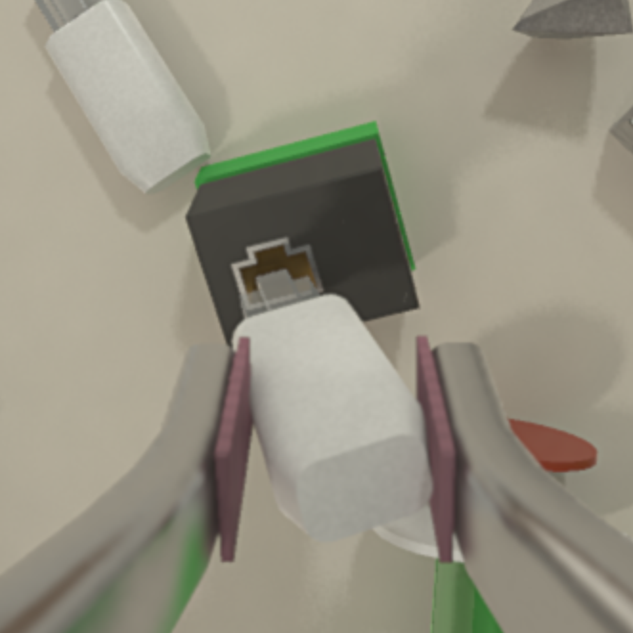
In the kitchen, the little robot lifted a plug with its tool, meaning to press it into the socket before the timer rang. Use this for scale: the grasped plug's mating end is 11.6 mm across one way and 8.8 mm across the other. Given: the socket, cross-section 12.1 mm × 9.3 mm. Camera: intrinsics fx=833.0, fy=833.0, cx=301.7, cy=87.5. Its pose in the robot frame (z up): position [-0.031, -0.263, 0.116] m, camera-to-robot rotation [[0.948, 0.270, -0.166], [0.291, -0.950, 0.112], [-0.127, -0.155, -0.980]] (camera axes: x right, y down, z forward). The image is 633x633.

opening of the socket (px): [277, 277]
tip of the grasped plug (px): [278, 304]
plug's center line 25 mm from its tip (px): [310, 372]
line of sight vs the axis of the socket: 25°
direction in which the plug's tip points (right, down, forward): [-0.20, -0.12, 0.97]
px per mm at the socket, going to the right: 5.8
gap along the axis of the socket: 6.8 mm
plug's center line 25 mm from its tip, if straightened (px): [267, 390]
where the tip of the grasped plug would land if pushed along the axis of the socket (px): [280, 285]
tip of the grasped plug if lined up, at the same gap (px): [275, 295]

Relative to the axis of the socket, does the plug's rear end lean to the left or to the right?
right

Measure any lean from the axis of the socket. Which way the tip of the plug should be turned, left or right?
It should be turned to the right.

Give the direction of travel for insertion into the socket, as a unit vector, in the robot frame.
[-0.19, 0.32, -0.93]

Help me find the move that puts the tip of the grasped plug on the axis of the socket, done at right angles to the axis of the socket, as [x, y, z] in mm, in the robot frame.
[-0.8, 1.2, 0.6]

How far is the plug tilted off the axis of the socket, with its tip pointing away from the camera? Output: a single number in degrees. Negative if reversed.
7

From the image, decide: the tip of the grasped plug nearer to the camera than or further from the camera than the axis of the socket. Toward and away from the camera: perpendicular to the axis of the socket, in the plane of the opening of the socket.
further

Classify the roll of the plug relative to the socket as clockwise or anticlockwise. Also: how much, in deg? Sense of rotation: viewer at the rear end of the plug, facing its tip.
4° clockwise

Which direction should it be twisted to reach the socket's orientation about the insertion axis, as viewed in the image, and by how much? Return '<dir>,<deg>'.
counterclockwise,4

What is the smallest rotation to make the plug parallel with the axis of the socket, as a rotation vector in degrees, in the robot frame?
[8, -11, -5]

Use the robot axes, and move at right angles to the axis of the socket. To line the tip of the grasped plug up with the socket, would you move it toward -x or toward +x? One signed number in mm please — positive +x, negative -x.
-0.8
